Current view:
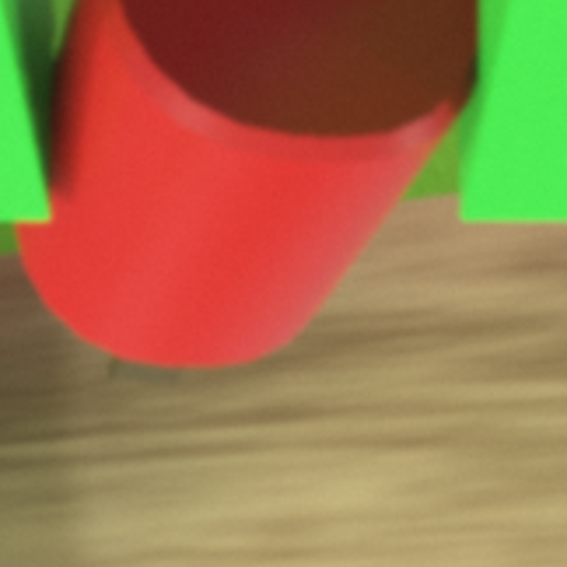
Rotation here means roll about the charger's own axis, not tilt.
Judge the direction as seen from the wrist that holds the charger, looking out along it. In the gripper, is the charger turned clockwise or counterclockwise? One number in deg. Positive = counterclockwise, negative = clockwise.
5

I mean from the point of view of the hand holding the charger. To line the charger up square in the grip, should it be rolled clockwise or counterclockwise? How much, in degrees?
5° clockwise

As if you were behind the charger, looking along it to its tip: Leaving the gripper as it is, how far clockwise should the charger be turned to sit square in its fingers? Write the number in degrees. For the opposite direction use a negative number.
5

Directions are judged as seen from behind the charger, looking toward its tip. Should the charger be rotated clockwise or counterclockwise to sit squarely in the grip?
clockwise
